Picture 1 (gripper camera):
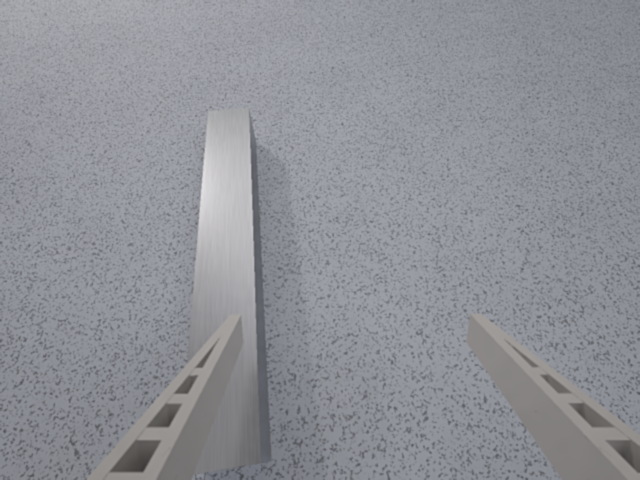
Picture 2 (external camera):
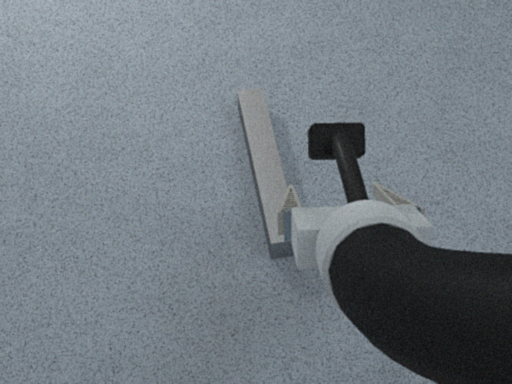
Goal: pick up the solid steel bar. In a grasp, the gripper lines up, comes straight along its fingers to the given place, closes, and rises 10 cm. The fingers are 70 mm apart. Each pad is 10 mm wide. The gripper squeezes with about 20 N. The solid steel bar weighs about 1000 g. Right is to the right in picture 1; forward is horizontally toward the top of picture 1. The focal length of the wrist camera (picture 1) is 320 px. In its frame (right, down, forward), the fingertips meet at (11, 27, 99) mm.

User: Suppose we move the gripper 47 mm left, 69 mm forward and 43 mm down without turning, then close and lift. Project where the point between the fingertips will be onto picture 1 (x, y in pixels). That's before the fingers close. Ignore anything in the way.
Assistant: (253, 229)

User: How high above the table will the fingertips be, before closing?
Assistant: 9 mm

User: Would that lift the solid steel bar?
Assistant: Yes.
